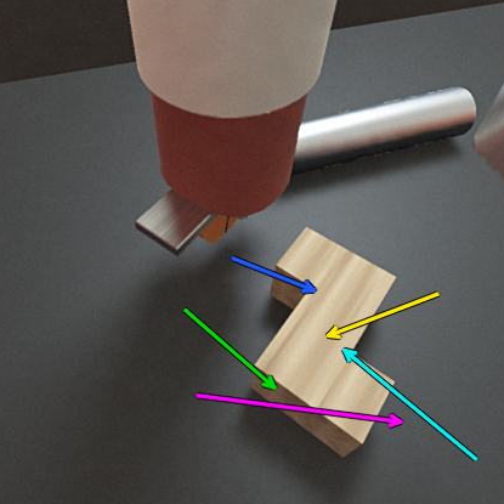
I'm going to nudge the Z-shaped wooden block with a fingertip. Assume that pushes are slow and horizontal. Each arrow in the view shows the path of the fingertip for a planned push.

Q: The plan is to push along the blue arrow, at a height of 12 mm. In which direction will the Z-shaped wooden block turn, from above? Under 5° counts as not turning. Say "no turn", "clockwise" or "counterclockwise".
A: clockwise
